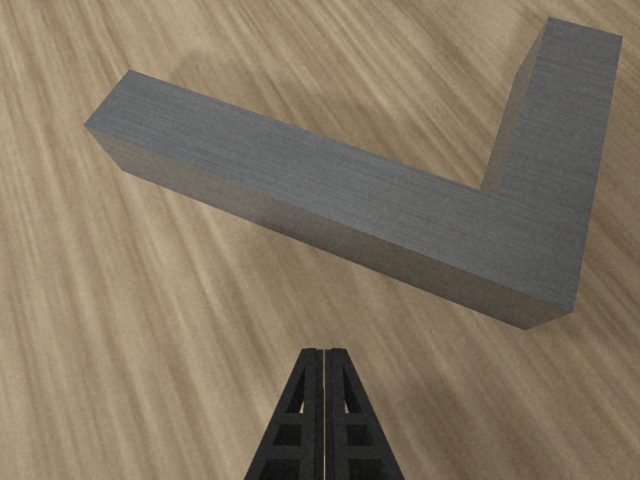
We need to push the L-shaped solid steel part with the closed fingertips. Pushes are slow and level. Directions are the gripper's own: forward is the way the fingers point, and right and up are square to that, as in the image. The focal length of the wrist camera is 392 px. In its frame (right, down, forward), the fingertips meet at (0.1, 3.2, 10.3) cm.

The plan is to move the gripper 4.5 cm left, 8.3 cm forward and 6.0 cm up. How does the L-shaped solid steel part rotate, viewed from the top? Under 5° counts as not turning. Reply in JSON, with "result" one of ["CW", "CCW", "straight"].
{"result": "CW"}
